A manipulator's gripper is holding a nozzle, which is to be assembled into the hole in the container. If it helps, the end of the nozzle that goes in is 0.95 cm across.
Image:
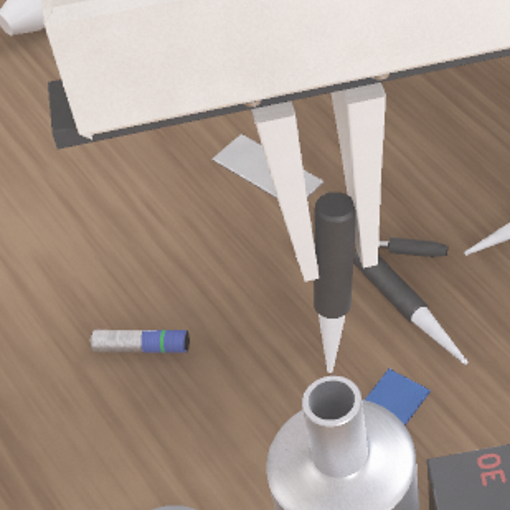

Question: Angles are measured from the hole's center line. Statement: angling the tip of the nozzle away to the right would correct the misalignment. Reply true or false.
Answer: true
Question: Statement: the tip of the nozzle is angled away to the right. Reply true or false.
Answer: false
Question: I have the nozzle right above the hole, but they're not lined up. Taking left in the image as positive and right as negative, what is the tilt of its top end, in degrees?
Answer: -6.2°
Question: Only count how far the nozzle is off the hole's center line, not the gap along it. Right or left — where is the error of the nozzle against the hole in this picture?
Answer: Right
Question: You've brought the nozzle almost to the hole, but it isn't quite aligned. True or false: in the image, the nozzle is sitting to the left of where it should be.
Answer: False
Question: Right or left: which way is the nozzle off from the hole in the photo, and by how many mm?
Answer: Right, 1 mm
